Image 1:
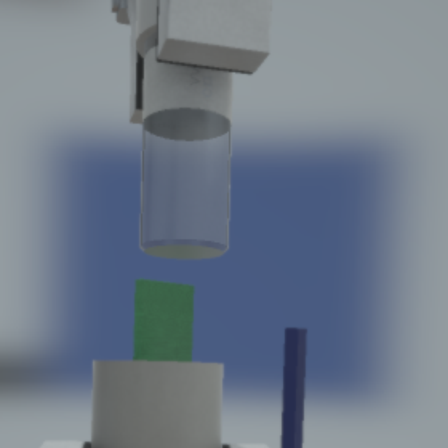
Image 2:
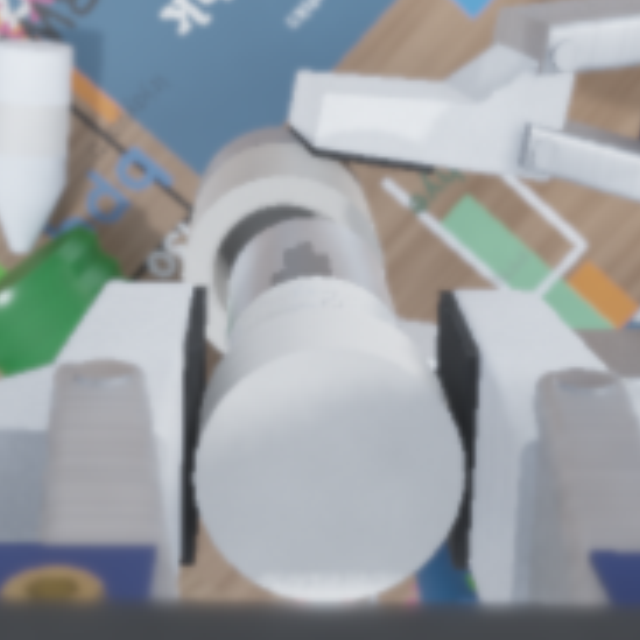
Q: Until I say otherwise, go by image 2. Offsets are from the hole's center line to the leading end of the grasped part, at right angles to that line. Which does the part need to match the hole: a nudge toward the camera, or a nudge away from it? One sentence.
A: It needs a nudge away from the camera.
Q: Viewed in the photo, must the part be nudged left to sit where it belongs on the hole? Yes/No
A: Yes
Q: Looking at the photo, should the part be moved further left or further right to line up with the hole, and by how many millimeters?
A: Further left, 3 mm
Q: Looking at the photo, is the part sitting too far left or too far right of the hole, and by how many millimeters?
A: Too far right, 3 mm
